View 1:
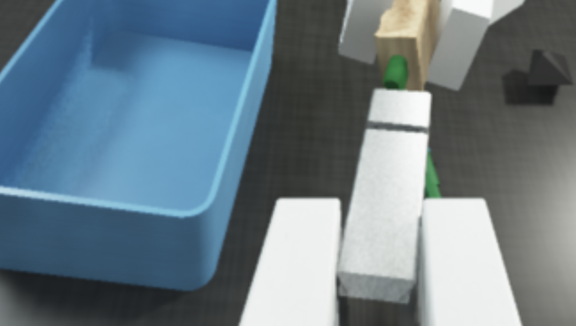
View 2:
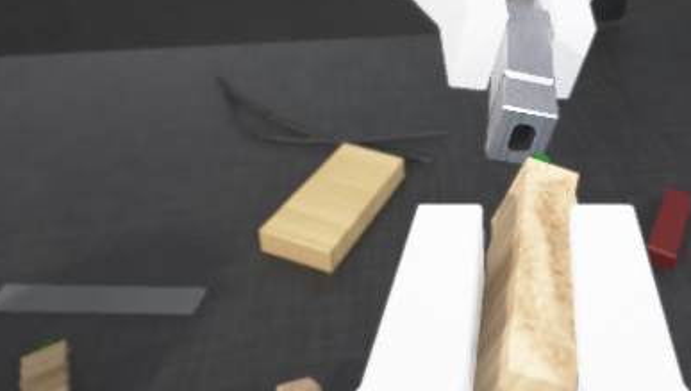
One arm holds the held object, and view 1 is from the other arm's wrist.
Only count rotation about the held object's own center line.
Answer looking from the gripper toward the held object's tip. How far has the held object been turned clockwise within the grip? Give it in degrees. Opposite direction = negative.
+21.8
